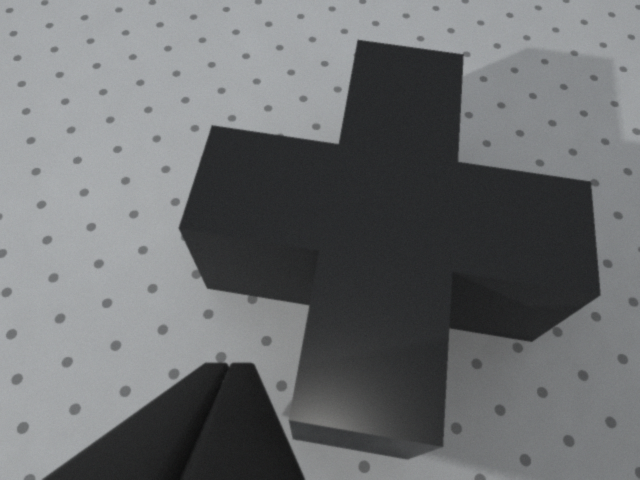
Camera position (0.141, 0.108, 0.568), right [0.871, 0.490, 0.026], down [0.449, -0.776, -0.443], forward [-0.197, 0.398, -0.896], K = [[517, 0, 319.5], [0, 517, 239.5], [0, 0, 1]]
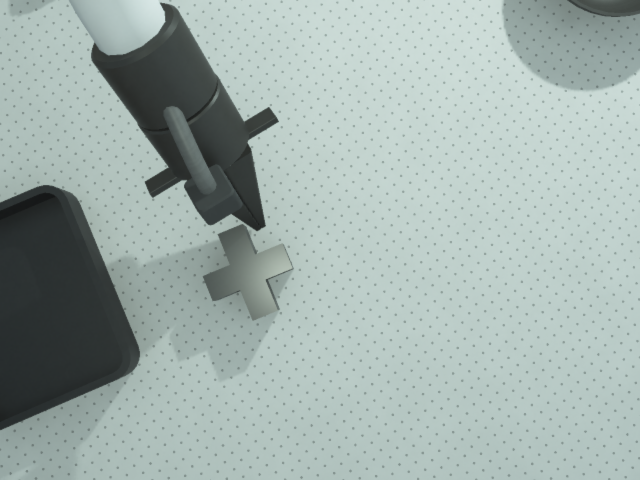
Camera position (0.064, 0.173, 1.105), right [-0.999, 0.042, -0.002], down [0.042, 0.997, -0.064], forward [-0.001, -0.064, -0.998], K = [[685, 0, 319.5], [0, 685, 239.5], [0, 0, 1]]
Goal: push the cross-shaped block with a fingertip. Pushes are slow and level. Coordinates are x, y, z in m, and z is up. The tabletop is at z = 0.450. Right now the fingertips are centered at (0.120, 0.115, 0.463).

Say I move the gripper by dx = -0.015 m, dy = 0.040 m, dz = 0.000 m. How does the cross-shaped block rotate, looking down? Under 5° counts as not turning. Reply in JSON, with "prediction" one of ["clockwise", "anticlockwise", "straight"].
{"prediction": "clockwise"}

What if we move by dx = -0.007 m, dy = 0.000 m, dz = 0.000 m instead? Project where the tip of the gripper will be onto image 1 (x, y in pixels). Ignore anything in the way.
(200, 382)

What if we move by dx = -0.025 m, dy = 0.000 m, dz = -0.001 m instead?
(132, 341)
